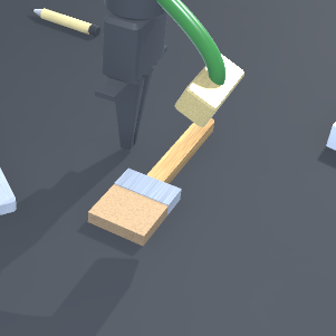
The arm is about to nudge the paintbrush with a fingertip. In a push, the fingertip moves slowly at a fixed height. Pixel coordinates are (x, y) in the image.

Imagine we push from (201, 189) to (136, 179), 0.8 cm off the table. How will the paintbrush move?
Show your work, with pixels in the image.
In the image, it goes mostly left.
The center of mass is at (154, 183).
The push's line passes through the center of mass.
Pushing left, through the center of mass, slides it with almost no turn.
Answer: It slides along with almost no turn.
